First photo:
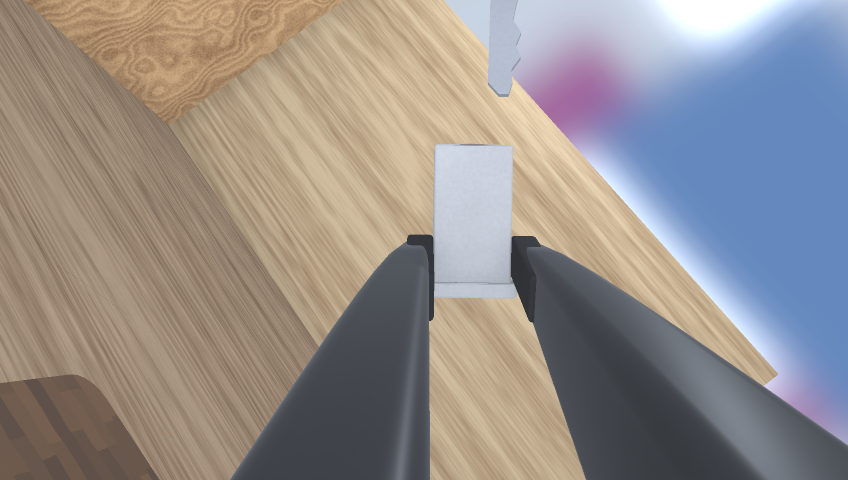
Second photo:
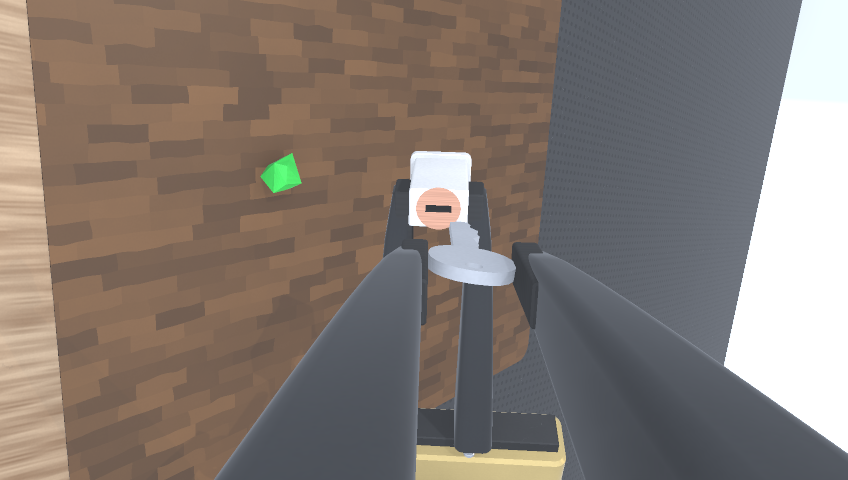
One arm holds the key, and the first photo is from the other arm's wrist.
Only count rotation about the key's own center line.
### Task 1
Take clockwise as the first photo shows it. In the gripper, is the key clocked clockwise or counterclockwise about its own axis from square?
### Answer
Counterclockwise

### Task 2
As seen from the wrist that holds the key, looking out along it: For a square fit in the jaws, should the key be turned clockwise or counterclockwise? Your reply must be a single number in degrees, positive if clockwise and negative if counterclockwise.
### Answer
-7

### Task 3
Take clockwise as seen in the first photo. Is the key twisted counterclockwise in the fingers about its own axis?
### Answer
Yes
